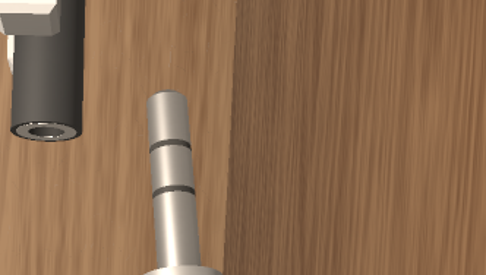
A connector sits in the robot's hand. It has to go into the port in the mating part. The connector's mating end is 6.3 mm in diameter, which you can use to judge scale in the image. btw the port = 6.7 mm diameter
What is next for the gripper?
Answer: Tilt the connector's tail end 3° left and 11° away from the camera, pivoting on its tip. Shift the connector 20.0 mm left and 22.8 mm away from the camera. Then slide it straight in.
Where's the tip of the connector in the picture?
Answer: [166, 96]
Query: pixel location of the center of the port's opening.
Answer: [46, 131]
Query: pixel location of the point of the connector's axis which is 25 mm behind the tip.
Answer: [177, 246]
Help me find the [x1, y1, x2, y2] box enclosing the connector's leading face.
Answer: [152, 89, 180, 103]
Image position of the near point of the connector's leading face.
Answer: [167, 89]
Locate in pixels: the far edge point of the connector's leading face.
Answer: [165, 103]
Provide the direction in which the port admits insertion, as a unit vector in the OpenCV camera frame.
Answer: [0.02, -0.98, 0.20]
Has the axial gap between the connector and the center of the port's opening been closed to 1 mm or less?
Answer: yes
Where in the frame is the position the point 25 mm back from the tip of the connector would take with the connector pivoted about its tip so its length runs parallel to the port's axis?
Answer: [165, 254]
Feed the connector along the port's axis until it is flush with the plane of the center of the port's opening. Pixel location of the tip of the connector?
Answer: [166, 93]
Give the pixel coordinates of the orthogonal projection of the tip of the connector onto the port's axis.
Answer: [46, 135]
